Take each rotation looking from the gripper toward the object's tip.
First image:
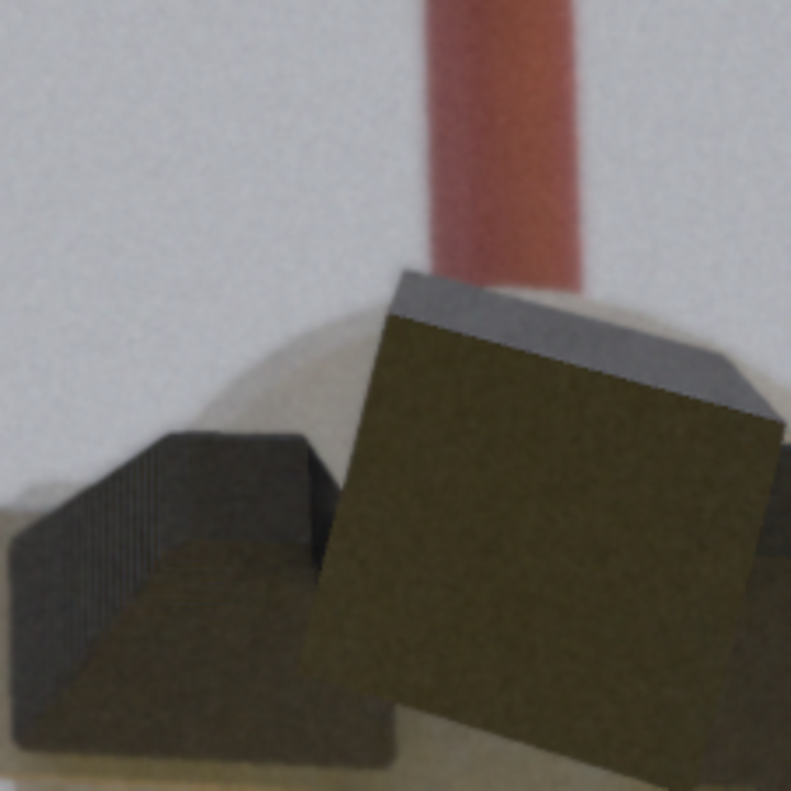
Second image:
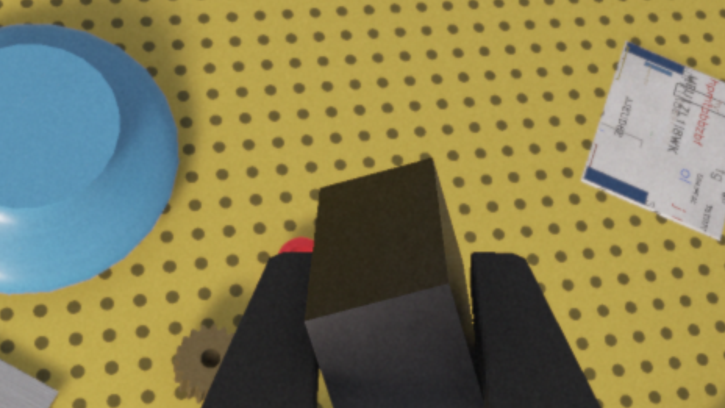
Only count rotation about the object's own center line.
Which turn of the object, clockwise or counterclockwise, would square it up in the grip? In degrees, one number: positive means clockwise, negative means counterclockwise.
16
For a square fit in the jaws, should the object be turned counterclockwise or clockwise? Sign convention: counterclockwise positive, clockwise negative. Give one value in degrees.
-16
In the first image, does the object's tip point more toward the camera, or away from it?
toward
